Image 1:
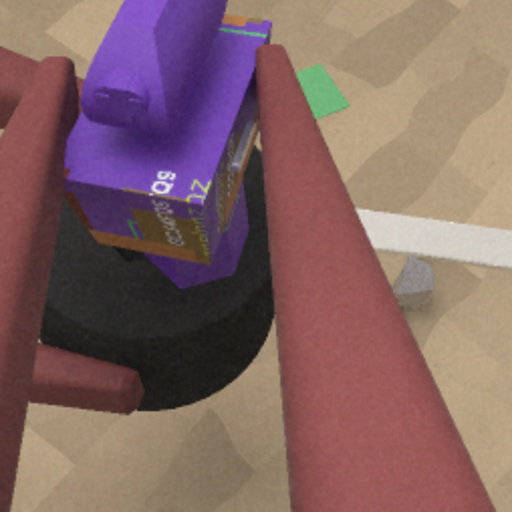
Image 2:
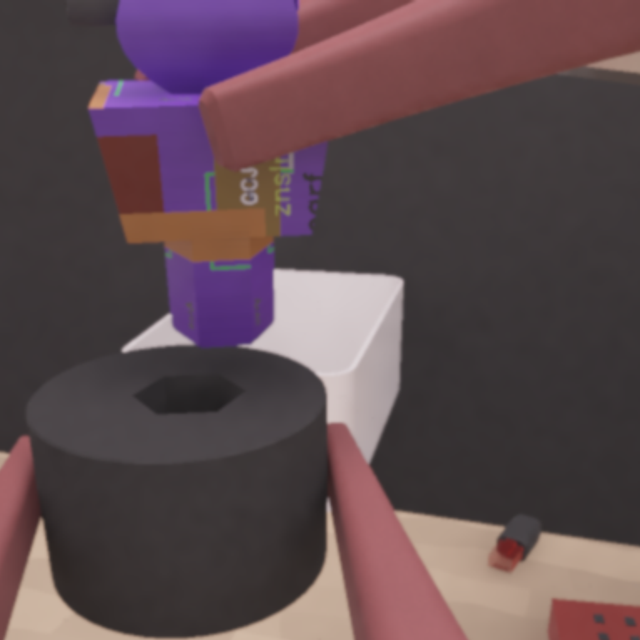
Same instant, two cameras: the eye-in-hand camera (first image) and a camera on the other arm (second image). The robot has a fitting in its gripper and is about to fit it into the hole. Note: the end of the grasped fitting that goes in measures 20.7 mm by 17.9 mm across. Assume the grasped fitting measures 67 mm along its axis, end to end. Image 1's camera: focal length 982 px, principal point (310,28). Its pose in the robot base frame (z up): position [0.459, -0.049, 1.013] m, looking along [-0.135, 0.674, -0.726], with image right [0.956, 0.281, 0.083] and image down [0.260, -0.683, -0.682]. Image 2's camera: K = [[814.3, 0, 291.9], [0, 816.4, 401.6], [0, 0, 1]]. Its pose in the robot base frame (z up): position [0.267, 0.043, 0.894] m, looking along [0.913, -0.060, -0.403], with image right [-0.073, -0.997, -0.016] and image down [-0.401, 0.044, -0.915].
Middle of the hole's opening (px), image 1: (147,218)
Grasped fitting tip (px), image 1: (198,245)
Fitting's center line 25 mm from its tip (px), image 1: (182,167)
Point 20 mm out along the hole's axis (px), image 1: (144,163)
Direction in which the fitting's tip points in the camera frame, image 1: [0.03, 0.71, 0.71]
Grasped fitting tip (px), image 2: (224,327)
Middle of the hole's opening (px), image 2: (189,393)
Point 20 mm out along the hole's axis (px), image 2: (181,290)
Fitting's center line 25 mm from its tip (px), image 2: (217,204)
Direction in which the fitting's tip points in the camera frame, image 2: [0.01, 0.86, 0.51]
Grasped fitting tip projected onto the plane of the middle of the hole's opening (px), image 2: (226,365)
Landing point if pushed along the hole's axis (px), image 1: (198,266)
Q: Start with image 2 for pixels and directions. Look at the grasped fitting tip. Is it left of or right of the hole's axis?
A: Right
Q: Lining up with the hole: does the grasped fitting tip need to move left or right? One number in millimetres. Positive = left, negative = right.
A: +7.5
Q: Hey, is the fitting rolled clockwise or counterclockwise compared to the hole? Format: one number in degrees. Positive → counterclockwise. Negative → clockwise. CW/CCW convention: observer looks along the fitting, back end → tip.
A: +3
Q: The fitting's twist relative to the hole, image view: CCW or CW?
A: CCW
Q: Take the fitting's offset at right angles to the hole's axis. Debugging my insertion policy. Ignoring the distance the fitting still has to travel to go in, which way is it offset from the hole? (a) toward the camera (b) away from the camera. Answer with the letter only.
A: b
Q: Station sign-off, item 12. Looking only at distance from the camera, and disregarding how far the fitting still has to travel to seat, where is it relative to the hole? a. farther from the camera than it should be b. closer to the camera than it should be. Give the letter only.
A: a
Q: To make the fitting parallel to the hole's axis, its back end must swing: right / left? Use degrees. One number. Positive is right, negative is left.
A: 0
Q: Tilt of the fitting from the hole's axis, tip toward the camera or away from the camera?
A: Away
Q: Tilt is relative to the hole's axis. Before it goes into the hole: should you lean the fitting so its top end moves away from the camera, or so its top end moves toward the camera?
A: away
